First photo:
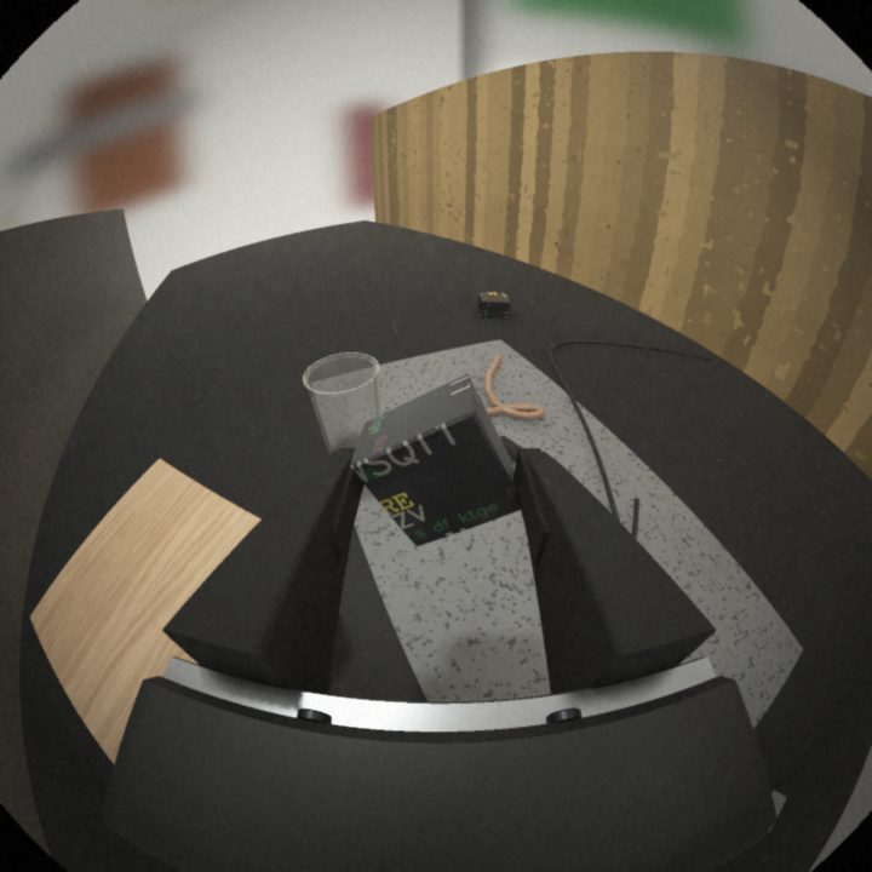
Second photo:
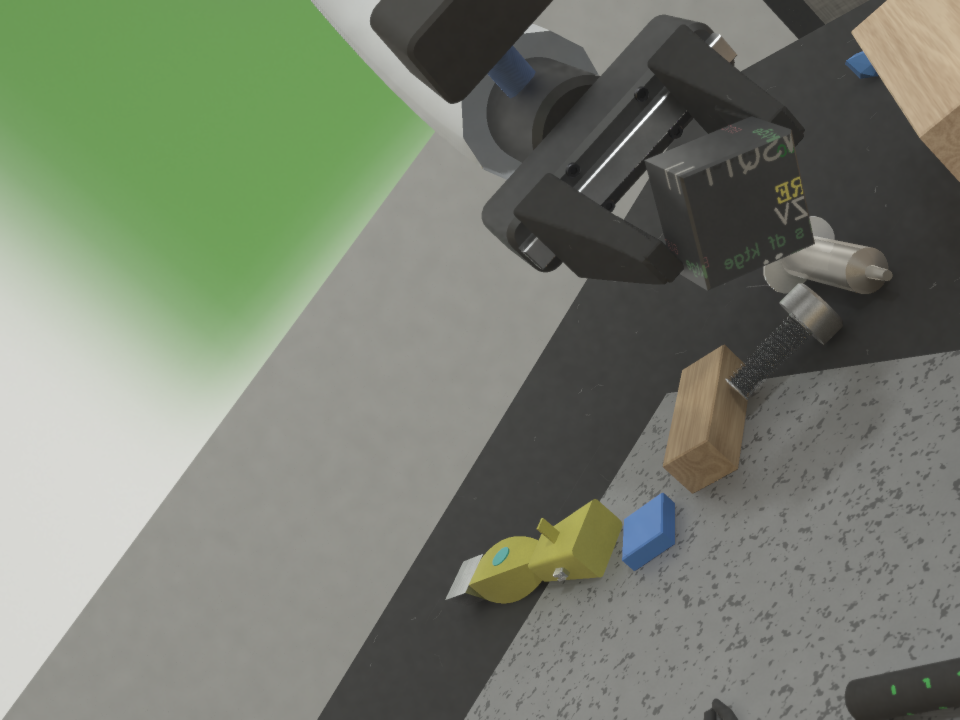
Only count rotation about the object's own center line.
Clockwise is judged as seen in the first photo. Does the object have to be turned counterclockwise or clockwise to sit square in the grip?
Clockwise
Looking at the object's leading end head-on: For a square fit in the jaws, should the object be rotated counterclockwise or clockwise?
Counterclockwise
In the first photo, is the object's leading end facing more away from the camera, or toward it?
Away
